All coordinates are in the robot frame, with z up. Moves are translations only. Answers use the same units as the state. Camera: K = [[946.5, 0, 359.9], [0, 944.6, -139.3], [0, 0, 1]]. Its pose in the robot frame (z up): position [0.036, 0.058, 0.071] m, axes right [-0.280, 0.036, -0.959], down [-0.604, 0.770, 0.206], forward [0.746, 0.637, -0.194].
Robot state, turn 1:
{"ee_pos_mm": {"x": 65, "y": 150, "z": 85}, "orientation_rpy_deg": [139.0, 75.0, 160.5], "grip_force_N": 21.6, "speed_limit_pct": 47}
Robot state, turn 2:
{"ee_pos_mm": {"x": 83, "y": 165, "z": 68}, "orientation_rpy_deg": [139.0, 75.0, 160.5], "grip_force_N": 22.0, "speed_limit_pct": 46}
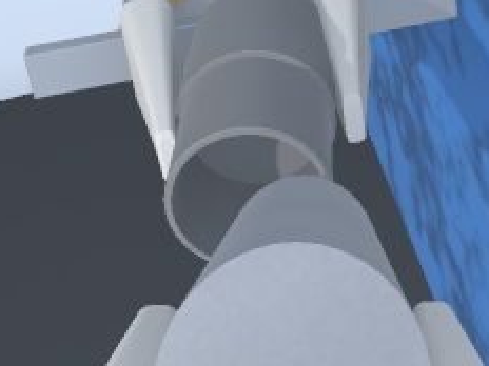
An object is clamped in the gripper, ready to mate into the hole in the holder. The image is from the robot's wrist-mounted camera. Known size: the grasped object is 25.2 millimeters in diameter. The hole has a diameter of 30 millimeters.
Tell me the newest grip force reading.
22.0 N
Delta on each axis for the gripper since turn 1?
{"x": 18, "y": 15, "z": -17}
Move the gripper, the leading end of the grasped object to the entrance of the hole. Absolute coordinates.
{"x": 103, "y": 178, "z": 75}
